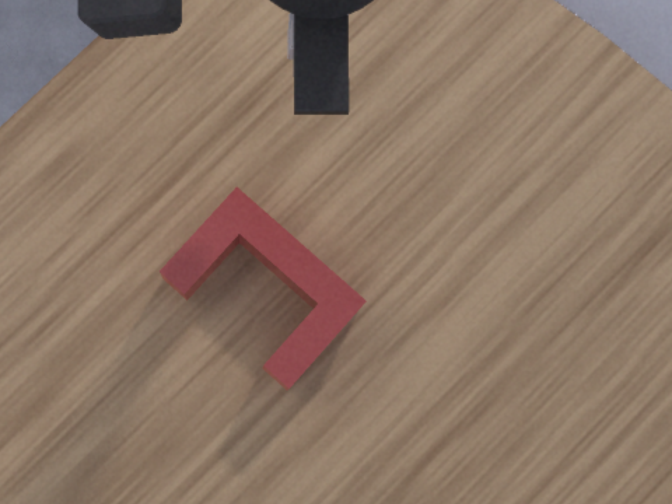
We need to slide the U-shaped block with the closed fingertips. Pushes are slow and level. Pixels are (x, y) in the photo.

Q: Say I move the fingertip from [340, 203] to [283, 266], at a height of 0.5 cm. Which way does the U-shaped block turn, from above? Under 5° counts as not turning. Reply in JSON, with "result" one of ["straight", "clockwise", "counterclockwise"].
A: {"result": "straight"}
